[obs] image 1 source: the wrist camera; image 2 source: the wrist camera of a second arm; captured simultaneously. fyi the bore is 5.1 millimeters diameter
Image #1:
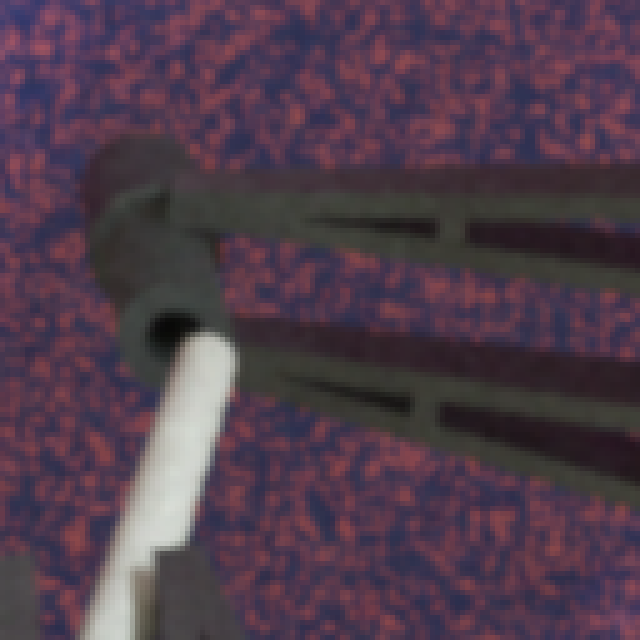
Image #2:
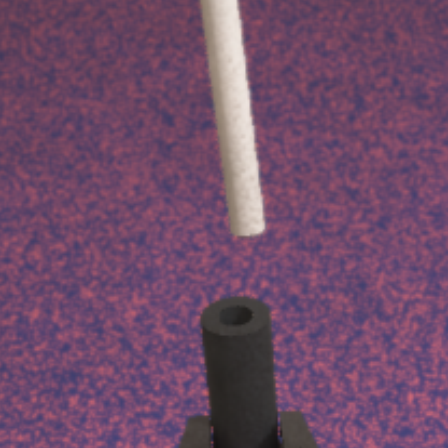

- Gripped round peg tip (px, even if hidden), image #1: [207, 360]
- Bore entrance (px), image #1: [174, 337]
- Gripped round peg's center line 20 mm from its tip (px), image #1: [177, 453]
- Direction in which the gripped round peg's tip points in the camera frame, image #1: [0.14, -0.25, 0.96]
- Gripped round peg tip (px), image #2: [248, 233]
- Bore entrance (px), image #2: [235, 315]
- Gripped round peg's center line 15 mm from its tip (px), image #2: [234, 122]
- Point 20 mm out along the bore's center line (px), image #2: [224, 187]
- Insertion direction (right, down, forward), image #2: [0.08, 0.87, 0.49]
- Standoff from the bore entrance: 14 mm
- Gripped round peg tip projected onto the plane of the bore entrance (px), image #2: [255, 319]
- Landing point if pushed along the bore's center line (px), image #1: [194, 309]
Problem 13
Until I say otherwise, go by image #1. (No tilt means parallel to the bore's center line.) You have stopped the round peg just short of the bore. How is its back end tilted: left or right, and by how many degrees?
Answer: Left, 11°
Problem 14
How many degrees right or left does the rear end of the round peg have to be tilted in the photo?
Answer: 11° right.
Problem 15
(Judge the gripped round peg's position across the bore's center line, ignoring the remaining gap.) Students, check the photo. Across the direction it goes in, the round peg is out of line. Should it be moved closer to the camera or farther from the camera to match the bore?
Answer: Farther
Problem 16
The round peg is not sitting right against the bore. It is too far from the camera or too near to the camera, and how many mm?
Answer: Too near to the camera, by 2 mm.
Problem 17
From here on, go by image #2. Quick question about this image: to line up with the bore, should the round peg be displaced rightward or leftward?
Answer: It should be displaced leftward.
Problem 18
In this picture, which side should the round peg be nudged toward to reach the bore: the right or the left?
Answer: It should be nudged toward the left.
